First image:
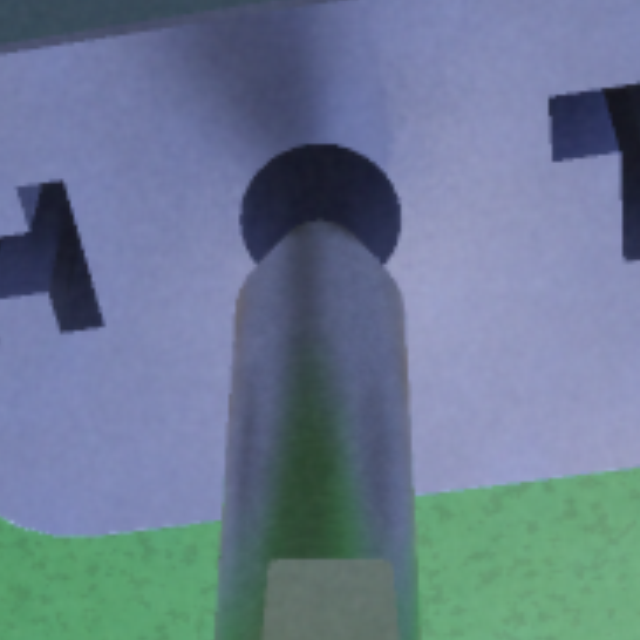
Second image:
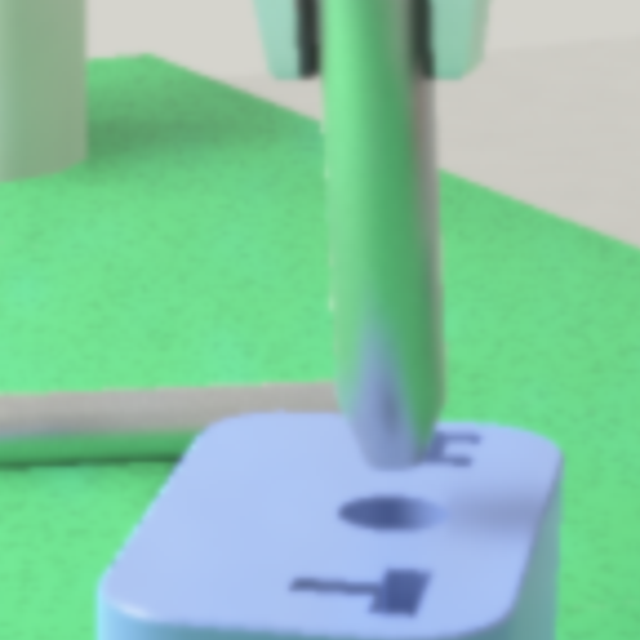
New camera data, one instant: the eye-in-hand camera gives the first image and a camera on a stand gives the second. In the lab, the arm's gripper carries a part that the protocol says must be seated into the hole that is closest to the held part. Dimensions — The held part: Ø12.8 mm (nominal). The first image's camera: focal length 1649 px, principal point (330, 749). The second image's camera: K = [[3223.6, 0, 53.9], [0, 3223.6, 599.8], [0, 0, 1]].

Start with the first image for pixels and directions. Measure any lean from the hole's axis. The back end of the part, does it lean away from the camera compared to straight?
Yes

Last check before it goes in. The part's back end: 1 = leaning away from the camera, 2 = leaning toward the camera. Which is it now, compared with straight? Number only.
1
